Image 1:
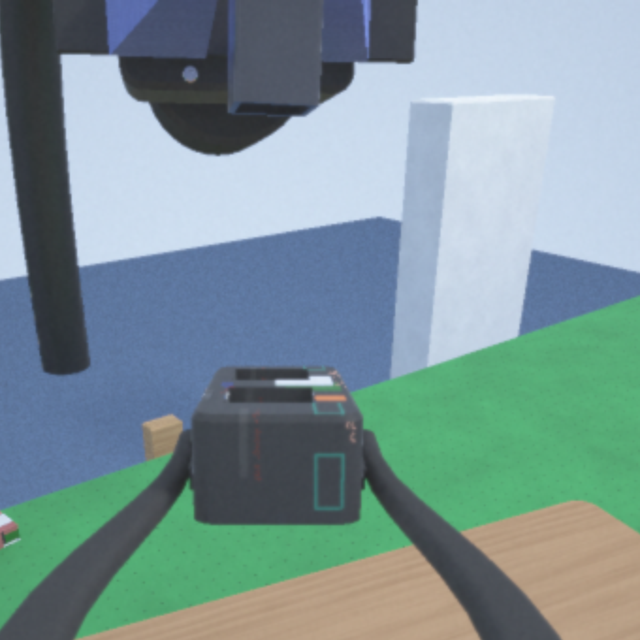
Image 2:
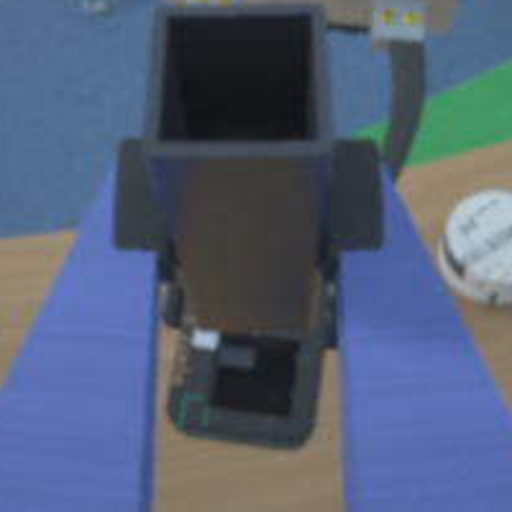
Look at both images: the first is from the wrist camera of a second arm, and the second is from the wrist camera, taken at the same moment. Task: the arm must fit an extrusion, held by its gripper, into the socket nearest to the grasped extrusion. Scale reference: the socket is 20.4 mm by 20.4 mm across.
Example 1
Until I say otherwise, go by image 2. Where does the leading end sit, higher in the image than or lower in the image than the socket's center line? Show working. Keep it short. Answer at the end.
Leading end at (254, 279), socket at (253, 373)
Gap along the axis ≈ 65.7 mm
Pushed straight in, it lands at (255, 352)
Its miss has a component of 20.8 px up in the image
Scale that way ≈ 3.86 px/mm
Offset = 20.8 / 3.86 = 5.4 mm
Answer: higher
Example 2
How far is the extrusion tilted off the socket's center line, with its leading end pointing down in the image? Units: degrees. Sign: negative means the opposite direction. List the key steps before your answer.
Leading end at (254, 279)
50 mm back along its center line: (244, 149)
If it were straight, that would be at (252, 166)
The difference has a component of 17.6 px up in the image
At about 7.17 px/mm, that's 17.6 / 7.17 = 2.5 mm
Its back end leans asin(2.5 / 50) = 3° that way, so its leading end points down in the image
Answer: 3
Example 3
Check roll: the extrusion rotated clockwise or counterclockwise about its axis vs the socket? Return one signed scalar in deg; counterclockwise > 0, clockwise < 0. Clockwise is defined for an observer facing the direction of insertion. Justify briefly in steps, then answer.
Across its leading end, its midline runs from (196, 279) to (312, 278)
Matched to the socket, that would run from (197, 271) to (311, 286)
So it's rolled about 9° counterclockwise
Answer: 9
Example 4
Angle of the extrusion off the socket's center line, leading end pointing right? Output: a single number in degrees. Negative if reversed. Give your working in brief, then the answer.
Leading end at (254, 279)
50 mm back along its center line: (244, 149)
If it were straight, that would be at (252, 166)
The difference has a component of 8.1 px left
At about 8.06 px/mm, that's 8.1 / 8.06 = 1.0 mm
Its back end leans asin(1.0 / 50) = 1° that way, so its leading end points right
Answer: 1
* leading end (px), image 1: (271, 109)
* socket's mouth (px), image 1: (271, 373)
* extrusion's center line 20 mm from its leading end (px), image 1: (273, 17)
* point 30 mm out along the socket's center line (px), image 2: (252, 349)
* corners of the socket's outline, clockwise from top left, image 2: (218, 328), (301, 339), (290, 418), (204, 406)
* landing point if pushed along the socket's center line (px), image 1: (272, 377)
